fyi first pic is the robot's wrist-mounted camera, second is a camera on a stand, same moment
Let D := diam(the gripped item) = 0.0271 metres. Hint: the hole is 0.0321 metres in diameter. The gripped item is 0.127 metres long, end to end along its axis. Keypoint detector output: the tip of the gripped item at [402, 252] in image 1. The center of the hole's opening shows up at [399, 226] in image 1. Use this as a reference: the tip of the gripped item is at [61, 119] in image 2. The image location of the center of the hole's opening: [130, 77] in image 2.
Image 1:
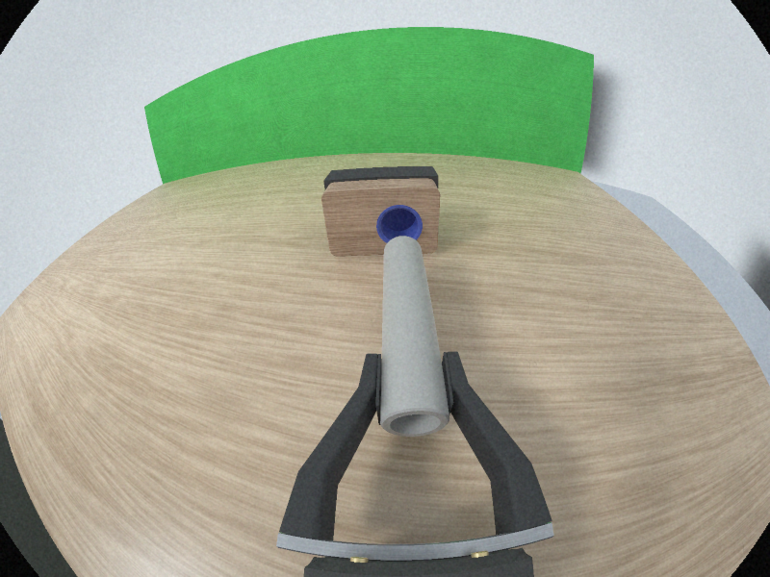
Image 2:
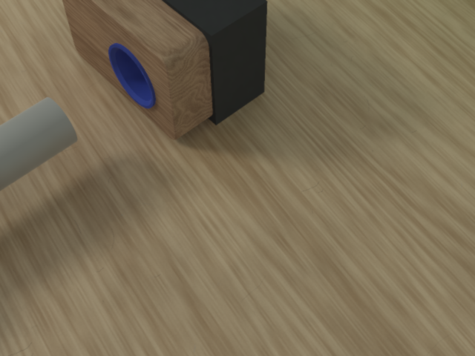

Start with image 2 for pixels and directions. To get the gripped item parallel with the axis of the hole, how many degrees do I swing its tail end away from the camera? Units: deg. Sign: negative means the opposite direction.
0.3

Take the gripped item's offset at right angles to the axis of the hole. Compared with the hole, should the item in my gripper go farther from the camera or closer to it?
It should go farther from the camera.

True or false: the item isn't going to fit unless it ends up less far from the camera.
False
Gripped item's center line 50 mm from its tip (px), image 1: [406, 297]
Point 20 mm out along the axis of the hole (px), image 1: [400, 237]
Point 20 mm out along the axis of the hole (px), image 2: [100, 95]
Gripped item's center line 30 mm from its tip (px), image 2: [11, 151]
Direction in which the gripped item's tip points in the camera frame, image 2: [0.74, -0.55, 0.39]
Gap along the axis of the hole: 45.1 mm
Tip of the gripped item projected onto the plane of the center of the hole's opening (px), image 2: [131, 76]
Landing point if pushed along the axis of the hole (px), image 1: [400, 225]

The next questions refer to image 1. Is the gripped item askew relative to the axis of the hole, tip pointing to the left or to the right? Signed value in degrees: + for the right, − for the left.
-0.4

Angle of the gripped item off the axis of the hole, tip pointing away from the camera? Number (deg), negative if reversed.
0.0
